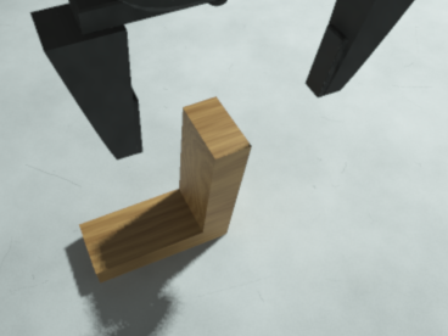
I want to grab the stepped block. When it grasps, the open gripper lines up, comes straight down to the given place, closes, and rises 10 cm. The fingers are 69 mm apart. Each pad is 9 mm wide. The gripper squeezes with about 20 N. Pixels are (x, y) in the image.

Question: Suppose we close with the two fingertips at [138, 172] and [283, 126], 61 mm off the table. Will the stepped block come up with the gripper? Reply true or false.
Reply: true
